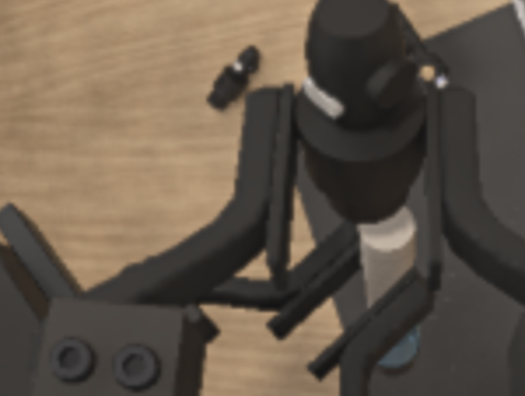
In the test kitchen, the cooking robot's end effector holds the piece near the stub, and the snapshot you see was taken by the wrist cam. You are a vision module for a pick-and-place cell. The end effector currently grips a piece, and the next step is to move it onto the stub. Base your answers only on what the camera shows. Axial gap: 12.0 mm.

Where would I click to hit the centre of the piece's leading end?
x=367, y=187

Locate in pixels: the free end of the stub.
x=386, y=225

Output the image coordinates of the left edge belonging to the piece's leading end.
x=325, y=190

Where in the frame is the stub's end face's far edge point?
x=385, y=200

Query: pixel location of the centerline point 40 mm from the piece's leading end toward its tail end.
x=354, y=40

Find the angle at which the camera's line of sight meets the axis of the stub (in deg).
25°

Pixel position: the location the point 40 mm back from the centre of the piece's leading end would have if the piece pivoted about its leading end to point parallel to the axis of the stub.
x=354, y=40

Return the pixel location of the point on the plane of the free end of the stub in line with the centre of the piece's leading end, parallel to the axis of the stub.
x=369, y=219

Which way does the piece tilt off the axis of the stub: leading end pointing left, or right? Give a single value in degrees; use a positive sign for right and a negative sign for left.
0

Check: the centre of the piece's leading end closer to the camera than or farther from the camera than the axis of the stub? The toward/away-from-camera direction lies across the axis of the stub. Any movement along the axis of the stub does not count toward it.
Farther
